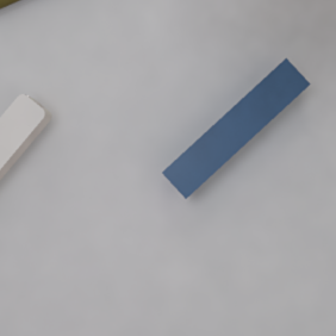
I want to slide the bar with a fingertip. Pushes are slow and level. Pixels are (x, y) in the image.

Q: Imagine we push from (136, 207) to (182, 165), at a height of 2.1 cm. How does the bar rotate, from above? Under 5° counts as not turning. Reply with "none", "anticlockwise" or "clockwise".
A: none
